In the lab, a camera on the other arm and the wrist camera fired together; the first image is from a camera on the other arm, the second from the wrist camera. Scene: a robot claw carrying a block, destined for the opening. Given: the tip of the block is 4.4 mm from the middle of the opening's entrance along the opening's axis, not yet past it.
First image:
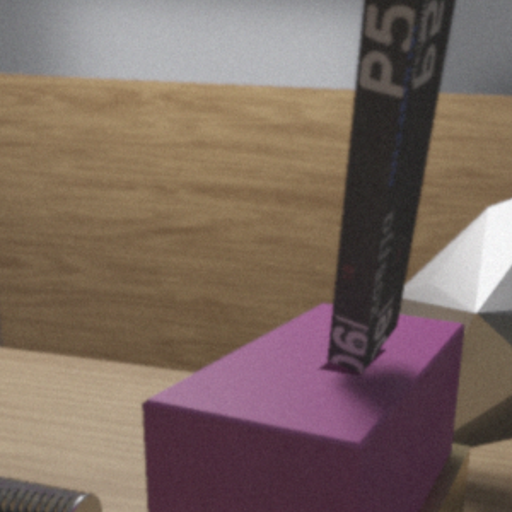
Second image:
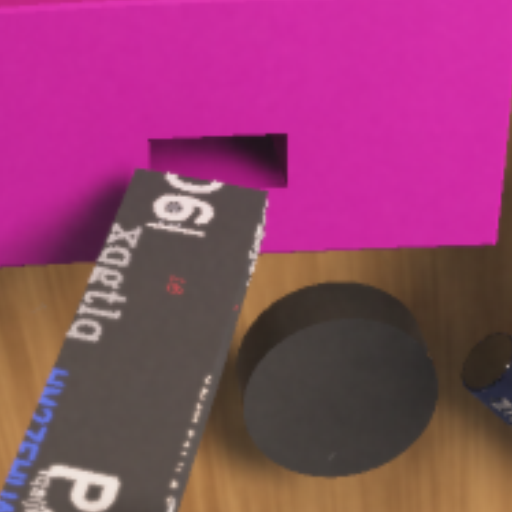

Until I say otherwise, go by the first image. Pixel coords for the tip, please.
[363, 343]

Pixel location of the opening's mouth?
[354, 358]

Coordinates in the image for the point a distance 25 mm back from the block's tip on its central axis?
[380, 224]

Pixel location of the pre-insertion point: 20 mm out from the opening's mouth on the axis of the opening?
[359, 256]

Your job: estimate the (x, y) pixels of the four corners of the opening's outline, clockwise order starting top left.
[317, 369], [351, 343], [387, 349], [357, 376]

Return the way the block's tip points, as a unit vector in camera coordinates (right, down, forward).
[-0.11, 0.77, 0.63]

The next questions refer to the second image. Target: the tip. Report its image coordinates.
[200, 199]

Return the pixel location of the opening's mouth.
[218, 163]

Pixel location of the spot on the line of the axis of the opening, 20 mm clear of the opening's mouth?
[237, 244]

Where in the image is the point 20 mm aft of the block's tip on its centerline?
[162, 306]

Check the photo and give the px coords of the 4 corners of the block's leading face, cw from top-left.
[136, 166], [268, 190], [264, 232], [136, 208]

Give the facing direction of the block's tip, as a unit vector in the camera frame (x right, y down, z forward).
[0.34, -0.75, 0.57]

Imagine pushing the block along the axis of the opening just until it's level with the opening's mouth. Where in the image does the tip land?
[197, 183]

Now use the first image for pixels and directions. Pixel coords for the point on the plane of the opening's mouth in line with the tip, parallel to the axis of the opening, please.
[362, 365]

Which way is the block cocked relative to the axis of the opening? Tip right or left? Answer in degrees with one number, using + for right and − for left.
-4

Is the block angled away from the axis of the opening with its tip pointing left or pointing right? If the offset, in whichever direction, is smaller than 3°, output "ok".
left

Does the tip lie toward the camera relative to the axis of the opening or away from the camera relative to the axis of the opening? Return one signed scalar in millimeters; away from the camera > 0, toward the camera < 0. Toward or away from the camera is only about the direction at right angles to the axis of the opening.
-3.5

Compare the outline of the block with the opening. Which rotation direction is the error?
Clockwise

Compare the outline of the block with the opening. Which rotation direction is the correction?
Counterclockwise

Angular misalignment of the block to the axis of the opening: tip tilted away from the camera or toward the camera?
away

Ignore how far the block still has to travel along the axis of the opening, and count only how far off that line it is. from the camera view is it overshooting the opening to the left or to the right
to the right

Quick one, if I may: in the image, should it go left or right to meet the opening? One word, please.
left

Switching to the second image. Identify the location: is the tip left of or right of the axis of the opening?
left
